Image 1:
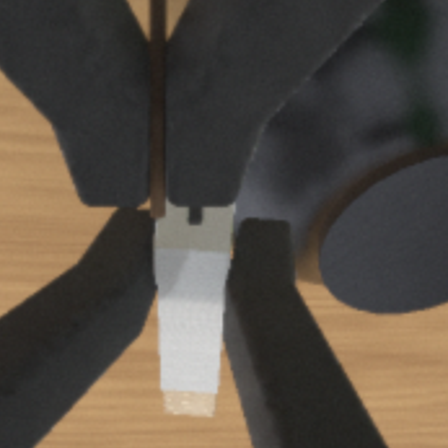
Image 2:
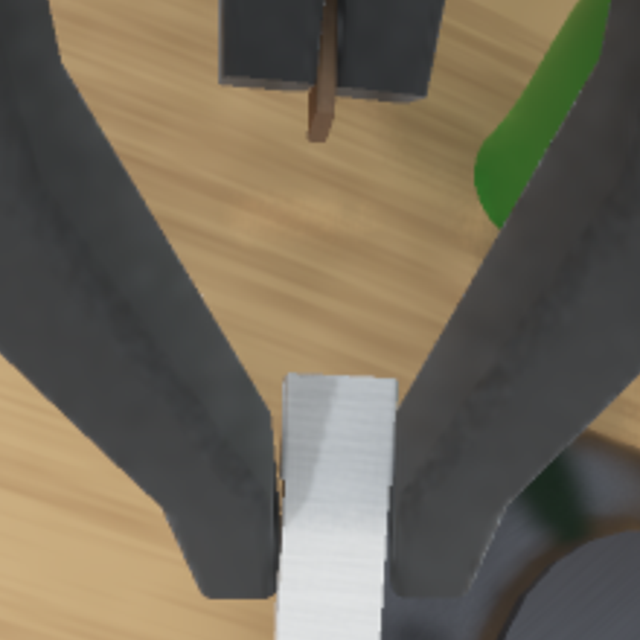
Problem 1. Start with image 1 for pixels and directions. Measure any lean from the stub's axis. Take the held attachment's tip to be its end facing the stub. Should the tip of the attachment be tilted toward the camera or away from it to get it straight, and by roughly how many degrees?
Away from the camera, 17°

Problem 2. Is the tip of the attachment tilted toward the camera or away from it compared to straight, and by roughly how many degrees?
Toward the camera, 17°

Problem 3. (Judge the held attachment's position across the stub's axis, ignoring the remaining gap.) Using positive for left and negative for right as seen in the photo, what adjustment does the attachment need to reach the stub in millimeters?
+5.5 mm

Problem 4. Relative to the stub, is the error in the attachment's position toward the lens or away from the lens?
Away from the lens

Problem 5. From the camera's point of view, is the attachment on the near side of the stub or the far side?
The far side.
